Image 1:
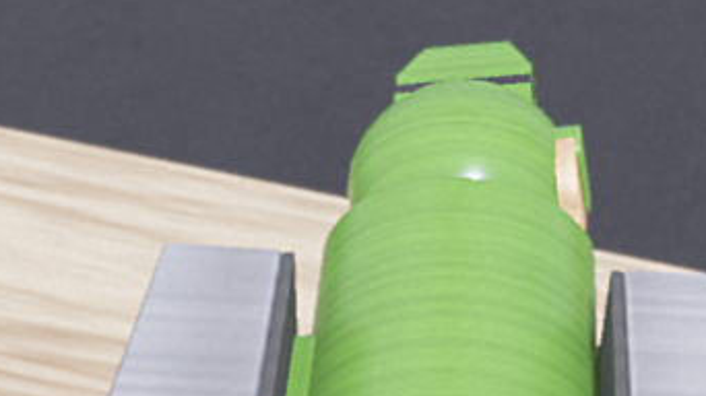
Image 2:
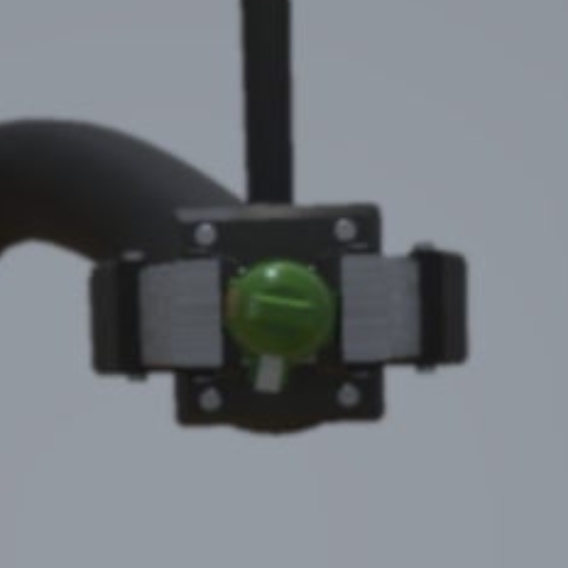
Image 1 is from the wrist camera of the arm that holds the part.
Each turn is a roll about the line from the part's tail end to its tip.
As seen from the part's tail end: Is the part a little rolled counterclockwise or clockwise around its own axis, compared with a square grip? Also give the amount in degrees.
11° counterclockwise
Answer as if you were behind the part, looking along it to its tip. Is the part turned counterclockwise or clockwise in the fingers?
Counterclockwise
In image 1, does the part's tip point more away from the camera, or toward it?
Away
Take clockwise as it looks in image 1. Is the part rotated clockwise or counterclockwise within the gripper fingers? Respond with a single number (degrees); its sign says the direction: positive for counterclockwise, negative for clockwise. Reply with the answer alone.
11
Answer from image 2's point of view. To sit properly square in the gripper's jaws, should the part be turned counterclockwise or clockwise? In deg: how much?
11° counterclockwise
